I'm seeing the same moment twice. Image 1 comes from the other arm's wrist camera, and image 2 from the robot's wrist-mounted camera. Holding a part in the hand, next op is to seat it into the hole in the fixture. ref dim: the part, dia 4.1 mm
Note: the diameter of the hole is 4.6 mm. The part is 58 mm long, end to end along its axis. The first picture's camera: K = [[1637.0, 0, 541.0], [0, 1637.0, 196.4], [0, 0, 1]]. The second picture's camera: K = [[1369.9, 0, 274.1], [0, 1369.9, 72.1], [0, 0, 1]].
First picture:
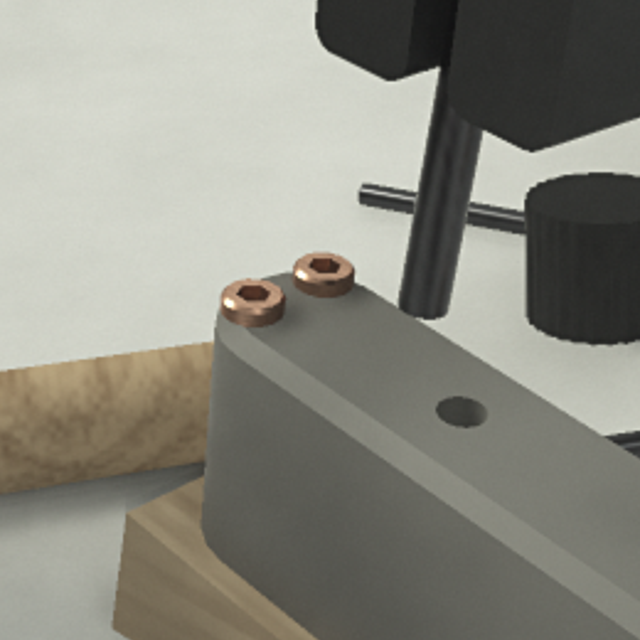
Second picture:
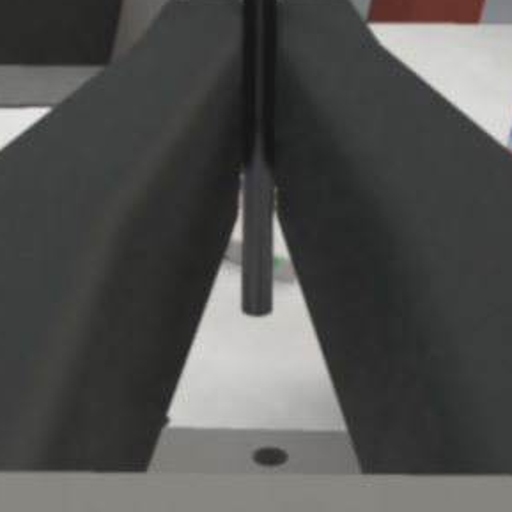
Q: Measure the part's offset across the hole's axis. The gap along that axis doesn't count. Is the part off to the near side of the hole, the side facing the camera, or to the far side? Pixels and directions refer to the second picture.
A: far
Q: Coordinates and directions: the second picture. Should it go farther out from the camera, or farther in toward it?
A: Farther in toward the camera, 9.6 mm.
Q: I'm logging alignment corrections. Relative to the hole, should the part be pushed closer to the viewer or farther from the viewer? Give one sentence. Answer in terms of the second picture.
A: It should be pushed closer to the viewer.
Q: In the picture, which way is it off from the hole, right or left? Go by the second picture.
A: left
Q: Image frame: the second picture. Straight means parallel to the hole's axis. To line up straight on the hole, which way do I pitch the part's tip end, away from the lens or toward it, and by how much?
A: Toward the lens, 4°
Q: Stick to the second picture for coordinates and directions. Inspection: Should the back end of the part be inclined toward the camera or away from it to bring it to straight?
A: The back end should be inclined 4° away from the camera.
